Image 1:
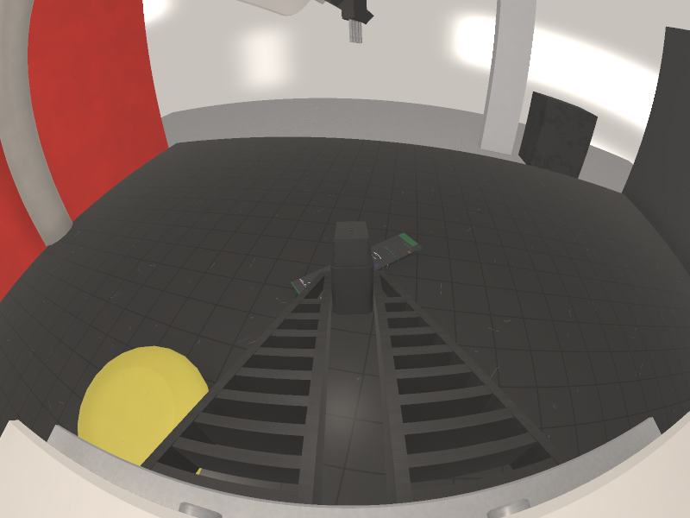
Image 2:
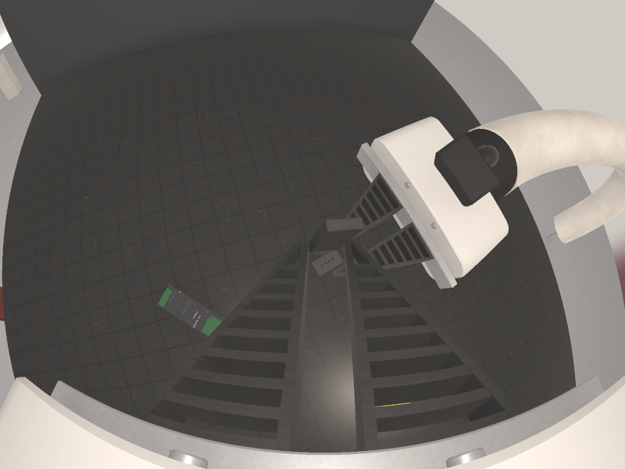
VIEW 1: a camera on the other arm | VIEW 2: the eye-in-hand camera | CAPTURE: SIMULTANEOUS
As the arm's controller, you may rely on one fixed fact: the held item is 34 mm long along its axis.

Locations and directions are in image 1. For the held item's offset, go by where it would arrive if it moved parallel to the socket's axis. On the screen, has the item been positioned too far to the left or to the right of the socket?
It has been positioned too far to the right.
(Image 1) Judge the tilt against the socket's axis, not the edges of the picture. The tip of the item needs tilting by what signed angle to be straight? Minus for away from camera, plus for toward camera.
+17°
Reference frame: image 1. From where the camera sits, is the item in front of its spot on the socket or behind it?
behind
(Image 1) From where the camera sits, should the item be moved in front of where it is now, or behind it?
in front
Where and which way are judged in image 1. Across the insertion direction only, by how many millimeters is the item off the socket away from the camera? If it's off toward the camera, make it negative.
+2.7 mm
